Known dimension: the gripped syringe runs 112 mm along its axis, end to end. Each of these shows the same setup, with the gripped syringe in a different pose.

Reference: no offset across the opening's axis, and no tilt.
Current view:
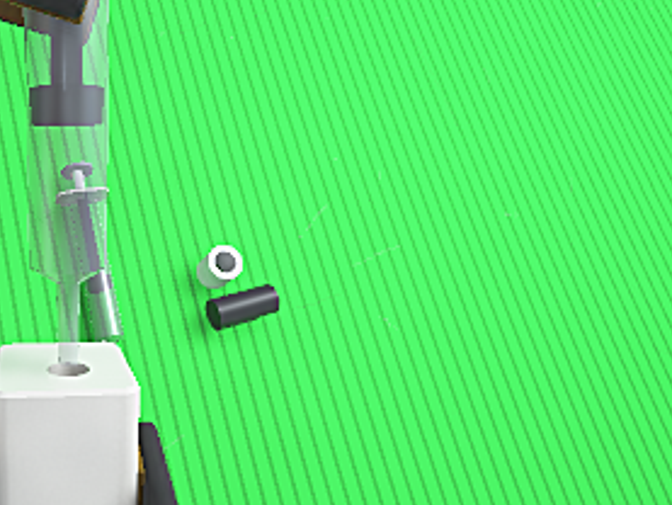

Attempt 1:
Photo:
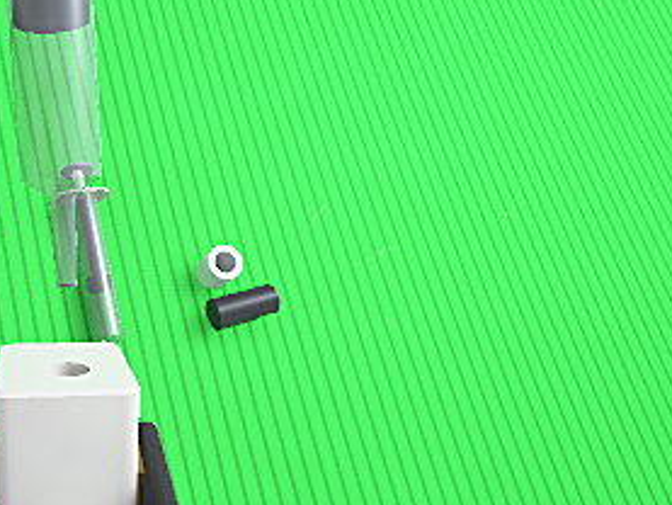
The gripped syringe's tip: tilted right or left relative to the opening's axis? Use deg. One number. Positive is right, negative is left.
+3
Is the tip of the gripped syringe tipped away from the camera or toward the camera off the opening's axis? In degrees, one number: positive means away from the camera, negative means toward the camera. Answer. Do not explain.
-3
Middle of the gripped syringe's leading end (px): (66, 285)
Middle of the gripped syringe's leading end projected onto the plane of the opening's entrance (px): (67, 377)

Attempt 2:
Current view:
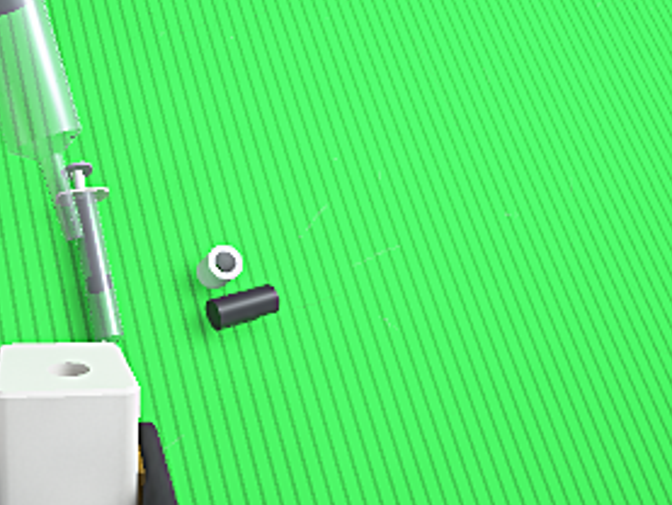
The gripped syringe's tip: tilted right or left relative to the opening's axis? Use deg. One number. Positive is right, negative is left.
+17
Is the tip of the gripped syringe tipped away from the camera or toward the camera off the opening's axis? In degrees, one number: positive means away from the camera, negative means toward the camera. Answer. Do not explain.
-4
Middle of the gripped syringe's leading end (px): (74, 238)
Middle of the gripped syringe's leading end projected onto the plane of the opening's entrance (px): (74, 362)

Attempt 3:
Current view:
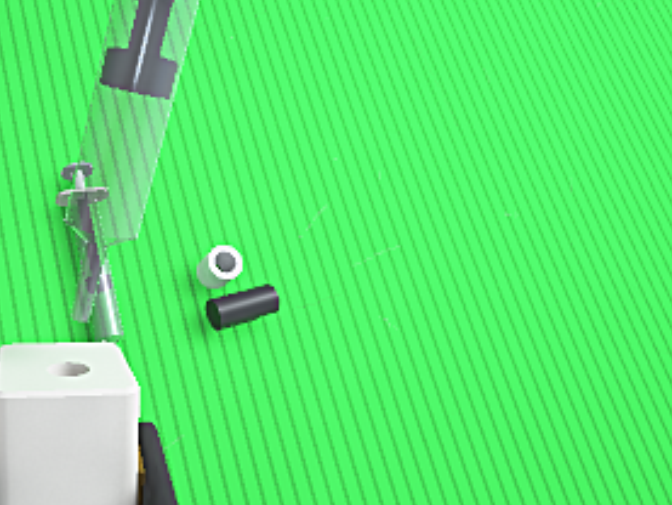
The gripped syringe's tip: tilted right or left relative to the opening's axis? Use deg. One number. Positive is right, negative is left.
-13
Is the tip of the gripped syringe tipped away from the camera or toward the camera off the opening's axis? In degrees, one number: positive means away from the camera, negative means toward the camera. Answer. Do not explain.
+5
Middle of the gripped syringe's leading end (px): (79, 318)
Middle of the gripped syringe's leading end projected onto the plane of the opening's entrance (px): (79, 357)

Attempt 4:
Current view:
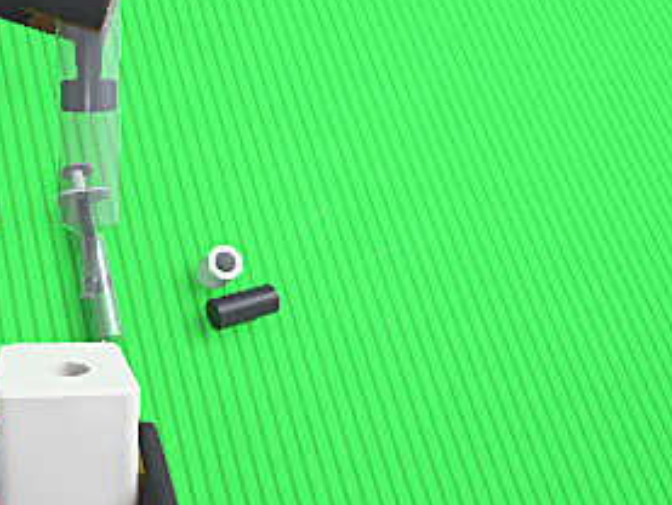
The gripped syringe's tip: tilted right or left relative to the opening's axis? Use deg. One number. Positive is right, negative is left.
0
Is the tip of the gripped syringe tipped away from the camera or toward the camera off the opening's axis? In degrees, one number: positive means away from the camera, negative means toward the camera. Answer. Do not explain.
0
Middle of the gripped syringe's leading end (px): (88, 298)
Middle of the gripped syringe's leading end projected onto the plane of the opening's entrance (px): (88, 324)
